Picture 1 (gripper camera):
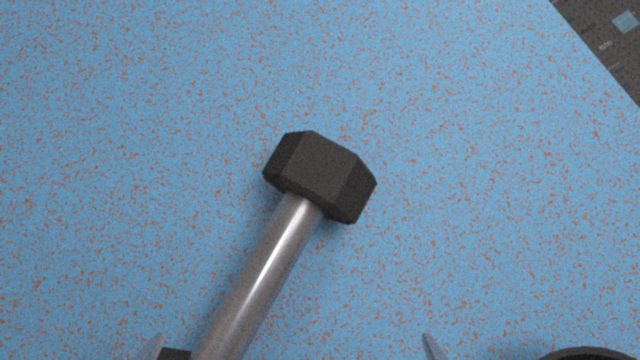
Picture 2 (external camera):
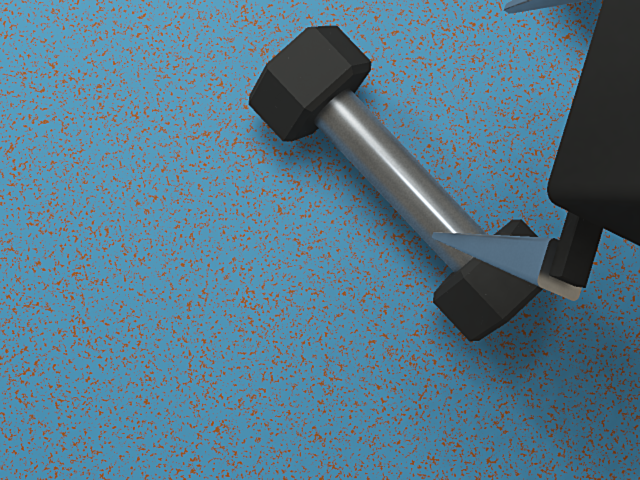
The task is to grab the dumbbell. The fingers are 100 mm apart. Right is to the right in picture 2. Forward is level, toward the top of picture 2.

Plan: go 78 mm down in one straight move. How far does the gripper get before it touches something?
About 59 mm
